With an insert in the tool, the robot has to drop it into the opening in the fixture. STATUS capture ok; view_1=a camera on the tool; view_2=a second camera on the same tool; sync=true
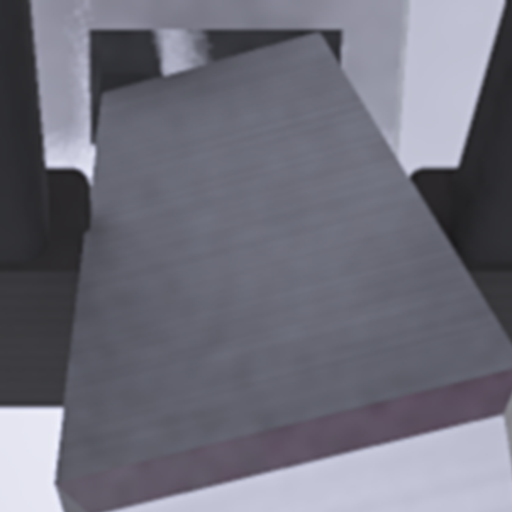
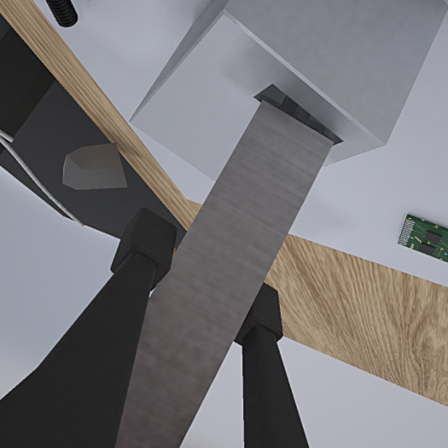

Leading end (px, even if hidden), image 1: x=234, y=171
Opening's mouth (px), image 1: x=213, y=160
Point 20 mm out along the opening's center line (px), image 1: x=222, y=214
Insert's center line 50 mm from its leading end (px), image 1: x=275, y=362
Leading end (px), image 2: x=289, y=132
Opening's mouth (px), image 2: x=285, y=126
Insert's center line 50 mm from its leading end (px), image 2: x=185, y=324
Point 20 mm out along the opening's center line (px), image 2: x=247, y=197
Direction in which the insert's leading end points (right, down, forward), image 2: [0.44, -0.85, 0.29]
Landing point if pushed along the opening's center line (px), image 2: x=289, y=131
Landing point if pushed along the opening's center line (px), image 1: x=234, y=170
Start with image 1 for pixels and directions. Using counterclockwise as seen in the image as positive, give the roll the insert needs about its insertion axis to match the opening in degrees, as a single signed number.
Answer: -15
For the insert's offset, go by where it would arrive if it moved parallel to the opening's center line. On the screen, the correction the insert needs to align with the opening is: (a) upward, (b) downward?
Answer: (a) upward
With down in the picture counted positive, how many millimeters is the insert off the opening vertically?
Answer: 0.8 mm
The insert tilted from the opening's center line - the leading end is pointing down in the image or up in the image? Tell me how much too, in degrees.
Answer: Up, 1°
